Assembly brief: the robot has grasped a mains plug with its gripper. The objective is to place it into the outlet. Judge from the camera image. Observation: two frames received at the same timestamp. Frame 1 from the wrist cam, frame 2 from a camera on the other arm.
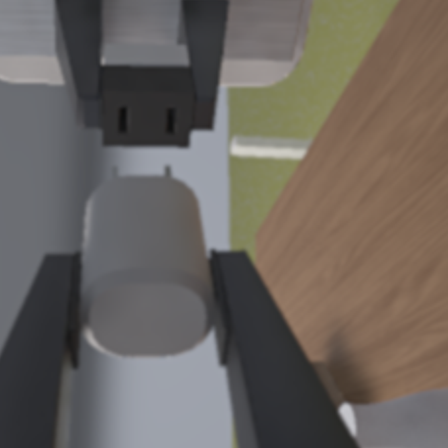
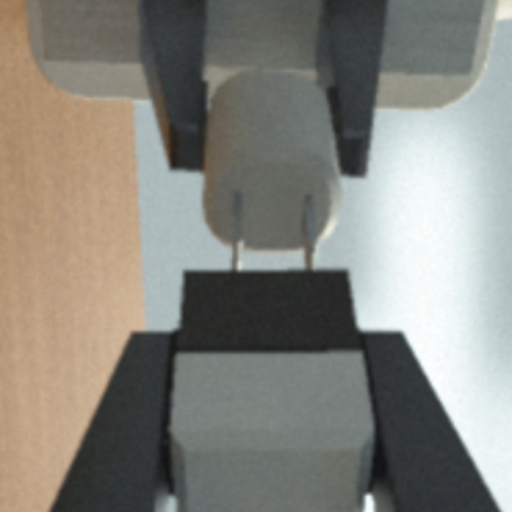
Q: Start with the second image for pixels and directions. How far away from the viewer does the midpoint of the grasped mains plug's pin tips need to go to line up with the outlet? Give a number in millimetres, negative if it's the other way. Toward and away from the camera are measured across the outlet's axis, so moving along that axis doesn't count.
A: -4.3
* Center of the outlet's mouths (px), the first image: [147, 120]
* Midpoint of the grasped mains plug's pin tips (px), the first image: [141, 176]
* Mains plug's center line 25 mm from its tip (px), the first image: [143, 232]
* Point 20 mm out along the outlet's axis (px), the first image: [149, 156]
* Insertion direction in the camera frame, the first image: [0.01, -0.63, 0.78]
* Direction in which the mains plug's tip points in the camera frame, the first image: [0.01, -0.63, 0.78]
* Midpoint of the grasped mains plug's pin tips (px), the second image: [274, 258]
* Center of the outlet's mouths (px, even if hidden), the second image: [265, 315]
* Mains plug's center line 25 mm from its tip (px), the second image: [271, 186]
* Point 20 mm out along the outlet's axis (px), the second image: [262, 244]
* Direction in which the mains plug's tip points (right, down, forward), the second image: [0.00, 0.64, -0.77]
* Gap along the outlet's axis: 22.3 mm
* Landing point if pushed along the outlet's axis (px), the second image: [278, 337]
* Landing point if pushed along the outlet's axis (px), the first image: [139, 134]
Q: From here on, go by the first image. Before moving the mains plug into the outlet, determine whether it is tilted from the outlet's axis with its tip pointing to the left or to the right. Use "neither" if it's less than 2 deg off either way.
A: neither
